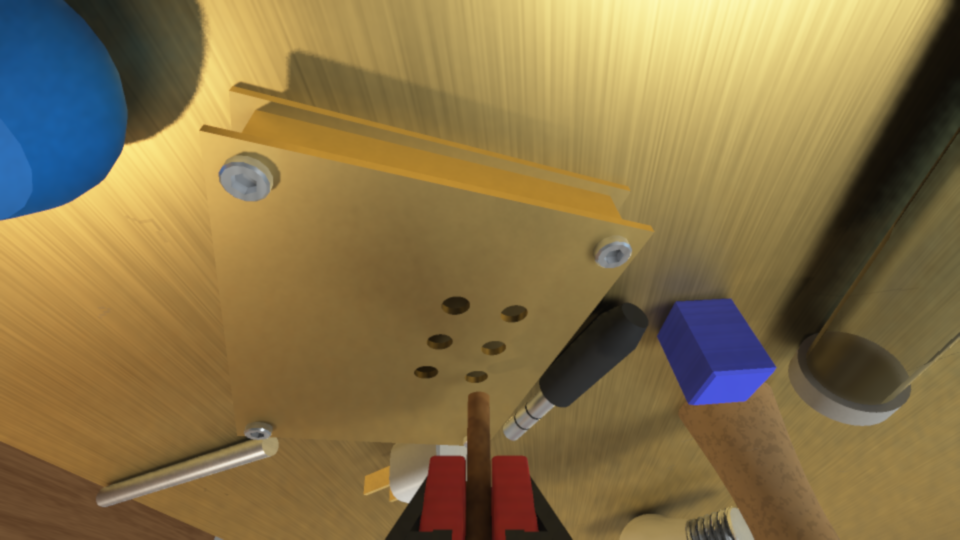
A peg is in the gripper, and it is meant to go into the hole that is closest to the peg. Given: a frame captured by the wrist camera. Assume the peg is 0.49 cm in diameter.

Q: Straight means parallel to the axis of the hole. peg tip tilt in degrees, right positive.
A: 5
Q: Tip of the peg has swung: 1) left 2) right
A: 2
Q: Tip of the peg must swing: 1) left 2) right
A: 1
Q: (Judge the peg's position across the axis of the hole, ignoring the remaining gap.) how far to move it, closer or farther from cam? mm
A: farther, 2 mm
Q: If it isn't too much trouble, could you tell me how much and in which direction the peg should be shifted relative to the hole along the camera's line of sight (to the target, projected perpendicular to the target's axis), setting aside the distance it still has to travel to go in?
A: 2 mm away from the camera
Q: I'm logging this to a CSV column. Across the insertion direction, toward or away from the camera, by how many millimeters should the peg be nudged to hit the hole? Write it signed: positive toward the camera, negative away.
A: -2
